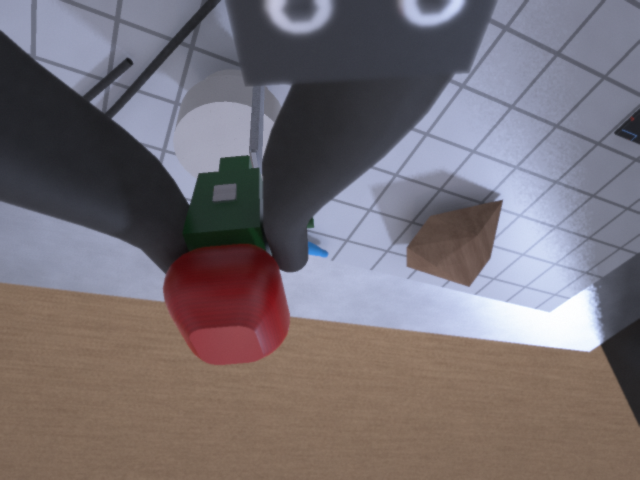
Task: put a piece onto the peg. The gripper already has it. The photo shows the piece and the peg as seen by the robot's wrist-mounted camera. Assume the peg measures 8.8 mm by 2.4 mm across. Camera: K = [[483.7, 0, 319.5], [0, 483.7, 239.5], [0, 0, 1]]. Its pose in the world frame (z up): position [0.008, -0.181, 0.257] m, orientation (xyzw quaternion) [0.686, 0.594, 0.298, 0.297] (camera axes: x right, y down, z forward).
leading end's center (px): (240, 177)
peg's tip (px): (255, 164)
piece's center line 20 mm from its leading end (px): (235, 242)
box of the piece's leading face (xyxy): [219, 154, 259, 198]
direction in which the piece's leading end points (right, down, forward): [-0.06, -0.76, 0.65]
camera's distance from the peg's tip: 12.6 cm
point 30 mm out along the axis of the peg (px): (251, 255)
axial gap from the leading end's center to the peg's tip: 10 mm
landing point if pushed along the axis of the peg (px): (242, 149)
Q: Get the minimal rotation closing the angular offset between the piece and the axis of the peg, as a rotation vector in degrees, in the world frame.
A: [0, 0, 0]
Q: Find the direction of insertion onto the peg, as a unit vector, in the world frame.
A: [0.00, 0.00, -1.00]
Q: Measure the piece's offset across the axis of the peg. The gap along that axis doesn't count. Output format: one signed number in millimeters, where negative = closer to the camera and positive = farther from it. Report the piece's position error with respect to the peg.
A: -4
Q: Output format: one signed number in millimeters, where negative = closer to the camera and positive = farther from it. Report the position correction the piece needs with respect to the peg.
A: 4
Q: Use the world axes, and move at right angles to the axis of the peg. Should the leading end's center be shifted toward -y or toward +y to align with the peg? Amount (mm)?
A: 2 mm +y
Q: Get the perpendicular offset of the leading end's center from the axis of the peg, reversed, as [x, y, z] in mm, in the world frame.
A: [5.2, 2.1, 0.0]
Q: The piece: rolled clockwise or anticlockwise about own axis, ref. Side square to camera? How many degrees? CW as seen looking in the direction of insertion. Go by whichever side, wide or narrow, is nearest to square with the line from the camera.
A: 14° anticlockwise
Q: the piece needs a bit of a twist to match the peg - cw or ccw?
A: cw
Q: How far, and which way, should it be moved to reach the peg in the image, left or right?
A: 3 mm right
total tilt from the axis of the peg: 0°
